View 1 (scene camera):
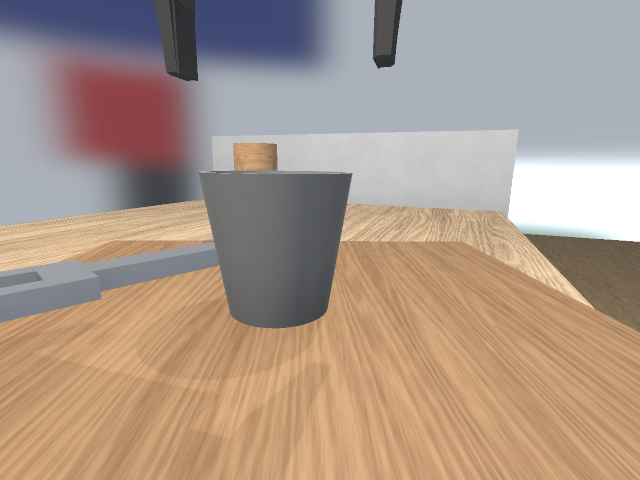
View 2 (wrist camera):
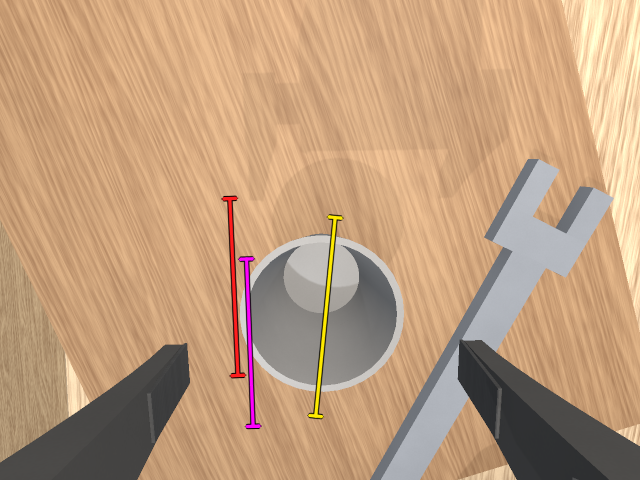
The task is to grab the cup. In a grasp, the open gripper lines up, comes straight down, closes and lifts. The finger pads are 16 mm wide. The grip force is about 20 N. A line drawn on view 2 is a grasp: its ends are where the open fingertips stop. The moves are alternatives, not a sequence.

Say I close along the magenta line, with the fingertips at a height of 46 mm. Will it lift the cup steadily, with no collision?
No

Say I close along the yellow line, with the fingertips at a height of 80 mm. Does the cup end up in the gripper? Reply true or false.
false
